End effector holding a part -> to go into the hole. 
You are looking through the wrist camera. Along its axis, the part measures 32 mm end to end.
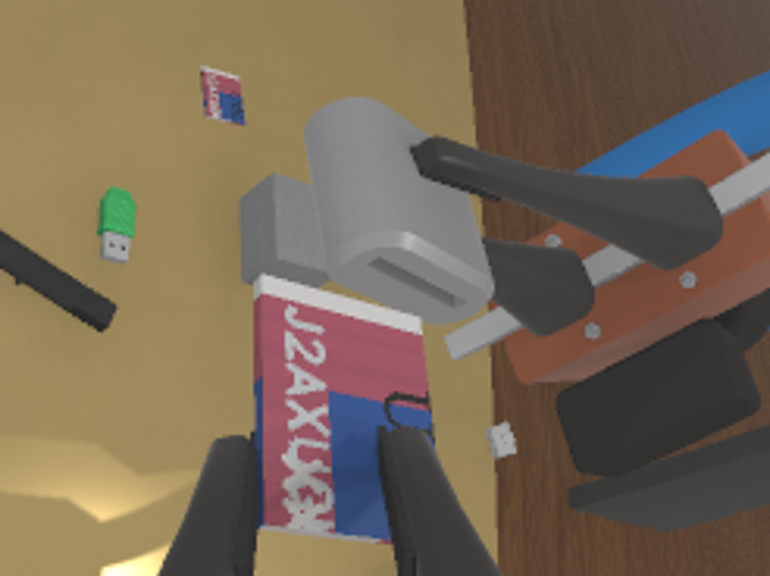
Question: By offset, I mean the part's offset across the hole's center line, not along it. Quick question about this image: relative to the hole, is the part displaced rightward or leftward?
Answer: It's displaced leftward.
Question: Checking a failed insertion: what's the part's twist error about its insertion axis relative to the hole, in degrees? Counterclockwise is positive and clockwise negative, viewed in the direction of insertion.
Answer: 16.6°
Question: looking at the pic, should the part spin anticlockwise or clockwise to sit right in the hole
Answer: clockwise
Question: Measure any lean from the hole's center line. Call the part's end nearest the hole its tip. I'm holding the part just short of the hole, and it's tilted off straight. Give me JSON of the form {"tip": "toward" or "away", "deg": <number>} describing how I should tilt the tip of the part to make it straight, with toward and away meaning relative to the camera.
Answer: {"tip": "toward", "deg": 2.3}
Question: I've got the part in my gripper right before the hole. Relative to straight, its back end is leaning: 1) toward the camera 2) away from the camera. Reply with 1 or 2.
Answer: 1
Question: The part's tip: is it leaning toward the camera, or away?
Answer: away
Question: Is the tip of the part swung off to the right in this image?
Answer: Yes.
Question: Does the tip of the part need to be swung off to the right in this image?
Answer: No.
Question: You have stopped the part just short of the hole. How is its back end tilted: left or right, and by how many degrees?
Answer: Left, 5.0°
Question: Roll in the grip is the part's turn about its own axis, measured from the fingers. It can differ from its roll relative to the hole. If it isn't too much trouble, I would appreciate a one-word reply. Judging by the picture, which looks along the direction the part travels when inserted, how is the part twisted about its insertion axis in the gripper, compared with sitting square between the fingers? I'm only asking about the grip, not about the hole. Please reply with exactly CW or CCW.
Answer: CW
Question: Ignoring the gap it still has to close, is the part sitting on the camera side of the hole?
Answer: Yes
